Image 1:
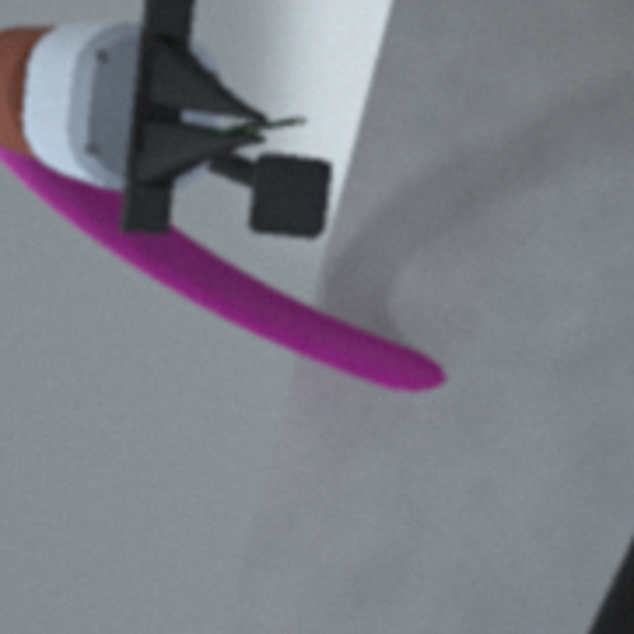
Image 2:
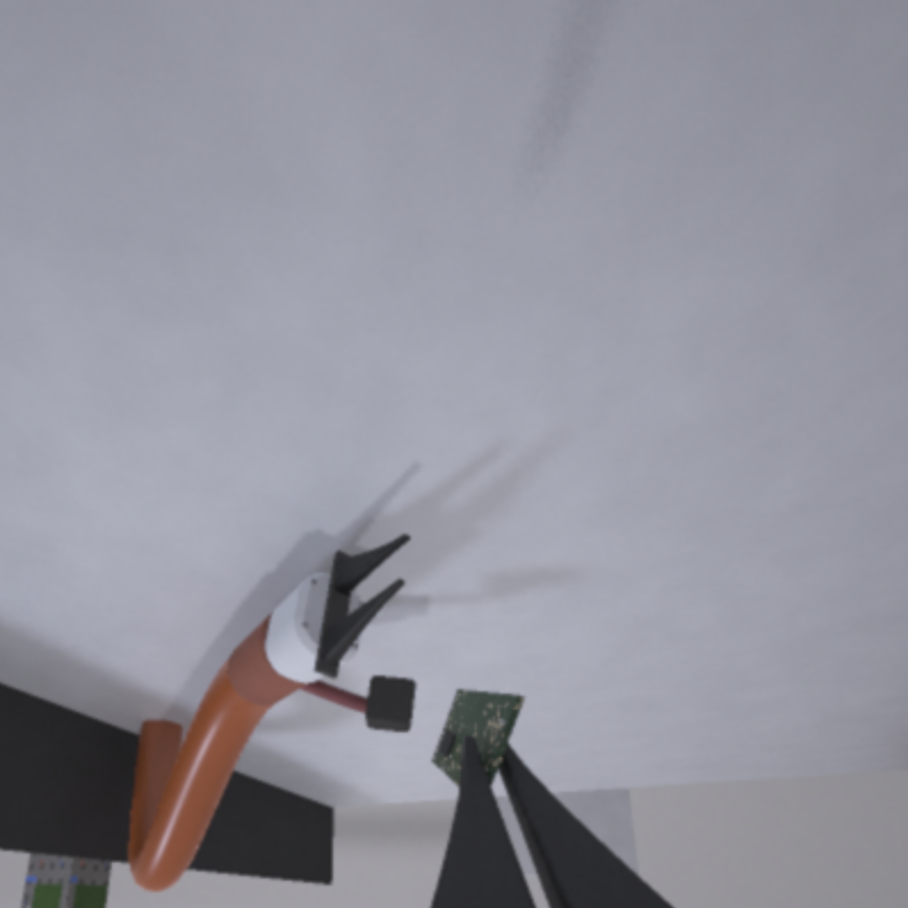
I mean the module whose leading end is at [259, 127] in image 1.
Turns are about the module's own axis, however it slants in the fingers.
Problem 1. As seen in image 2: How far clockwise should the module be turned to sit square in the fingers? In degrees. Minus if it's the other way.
-19

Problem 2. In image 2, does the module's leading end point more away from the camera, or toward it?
Away

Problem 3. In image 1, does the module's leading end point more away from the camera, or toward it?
Toward

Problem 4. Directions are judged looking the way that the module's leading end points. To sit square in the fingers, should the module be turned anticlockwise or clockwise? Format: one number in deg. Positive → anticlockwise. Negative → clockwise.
19

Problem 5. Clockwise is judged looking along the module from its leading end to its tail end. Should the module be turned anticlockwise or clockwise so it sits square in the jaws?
Clockwise

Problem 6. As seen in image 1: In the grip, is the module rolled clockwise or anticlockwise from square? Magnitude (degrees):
Anticlockwise, 19 degrees
